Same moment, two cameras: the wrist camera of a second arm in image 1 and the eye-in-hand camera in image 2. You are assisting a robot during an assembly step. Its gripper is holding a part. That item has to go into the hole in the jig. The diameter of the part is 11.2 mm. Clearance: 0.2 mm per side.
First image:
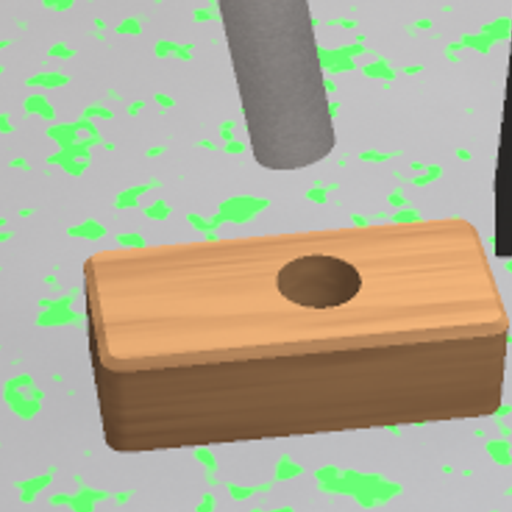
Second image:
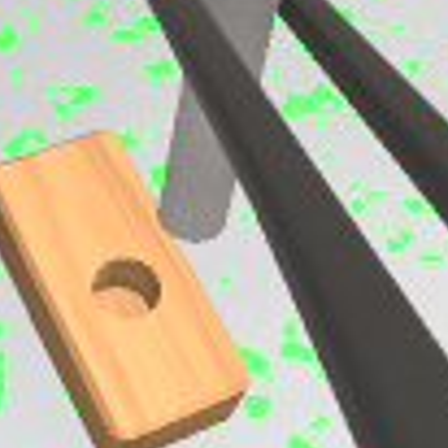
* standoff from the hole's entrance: 15 mm
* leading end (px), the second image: (191, 216)
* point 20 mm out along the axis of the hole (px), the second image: (143, 231)
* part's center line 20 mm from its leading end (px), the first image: (265, 11)
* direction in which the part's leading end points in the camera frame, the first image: [0.19, 0.67, 0.72]
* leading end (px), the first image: (294, 146)
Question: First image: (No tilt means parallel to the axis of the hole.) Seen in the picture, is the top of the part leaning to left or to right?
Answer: left
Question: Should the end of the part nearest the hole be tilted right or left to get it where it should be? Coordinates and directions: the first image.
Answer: left
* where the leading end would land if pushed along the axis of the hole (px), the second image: (177, 257)
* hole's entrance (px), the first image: (318, 281)
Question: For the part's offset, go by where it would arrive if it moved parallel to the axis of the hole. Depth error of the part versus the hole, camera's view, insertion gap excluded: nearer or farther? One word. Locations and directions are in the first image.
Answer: farther
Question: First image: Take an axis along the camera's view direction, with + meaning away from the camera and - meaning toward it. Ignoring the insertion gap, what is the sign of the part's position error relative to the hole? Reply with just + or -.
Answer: +
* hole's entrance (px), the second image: (126, 288)
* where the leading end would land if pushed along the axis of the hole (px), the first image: (293, 235)
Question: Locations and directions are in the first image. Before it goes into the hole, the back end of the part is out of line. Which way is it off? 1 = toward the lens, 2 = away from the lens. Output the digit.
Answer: 2
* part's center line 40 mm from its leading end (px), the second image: (232, 27)
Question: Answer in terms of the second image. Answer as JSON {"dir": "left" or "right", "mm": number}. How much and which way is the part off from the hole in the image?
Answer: {"dir": "right", "mm": 7}
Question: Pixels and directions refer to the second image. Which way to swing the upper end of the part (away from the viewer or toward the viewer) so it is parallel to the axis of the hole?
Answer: toward
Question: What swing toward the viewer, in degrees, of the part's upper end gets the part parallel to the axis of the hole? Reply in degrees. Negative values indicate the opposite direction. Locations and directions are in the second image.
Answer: +11
